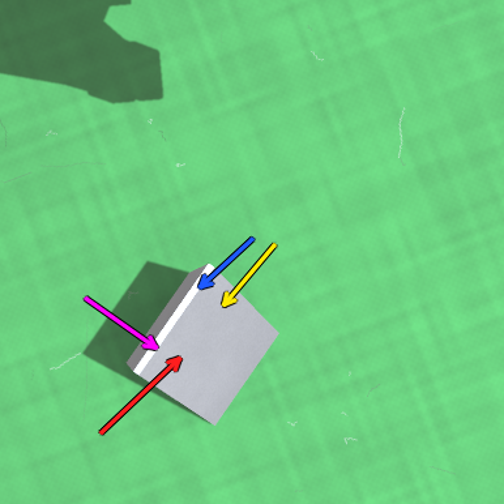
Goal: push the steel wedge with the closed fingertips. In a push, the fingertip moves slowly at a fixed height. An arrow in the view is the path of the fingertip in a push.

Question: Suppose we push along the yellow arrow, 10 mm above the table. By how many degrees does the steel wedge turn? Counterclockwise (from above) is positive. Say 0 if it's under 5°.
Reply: 0
